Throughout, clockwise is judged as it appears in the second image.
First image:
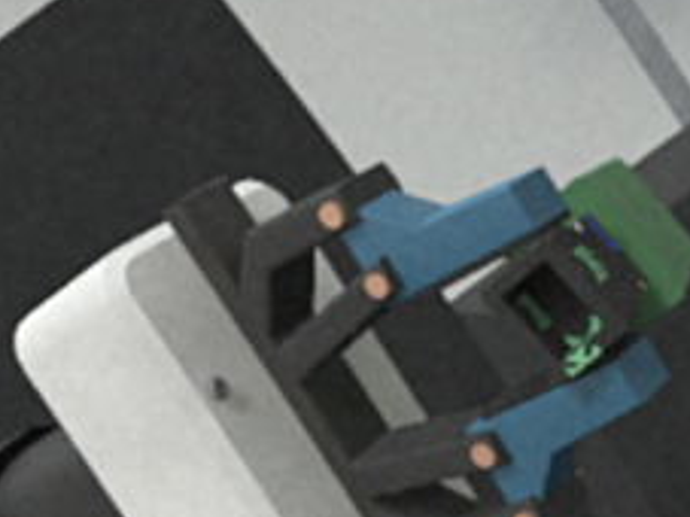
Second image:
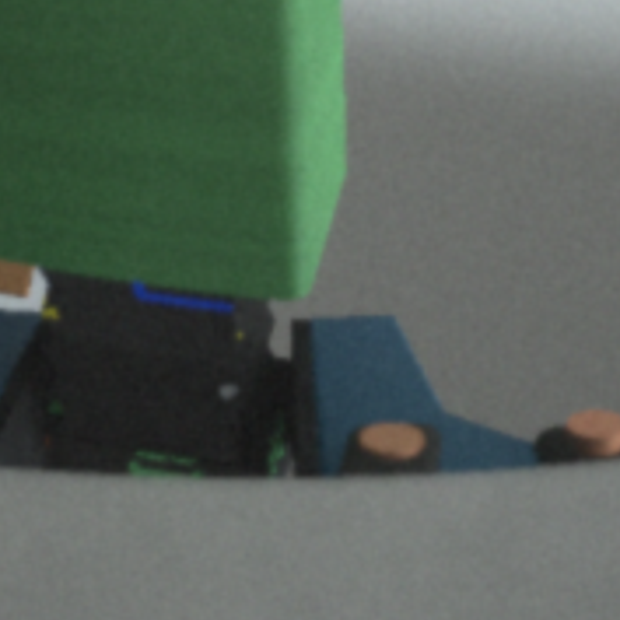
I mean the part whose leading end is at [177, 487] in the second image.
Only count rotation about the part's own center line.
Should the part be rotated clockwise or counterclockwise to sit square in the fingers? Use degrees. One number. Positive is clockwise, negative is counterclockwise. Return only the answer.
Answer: -11.3
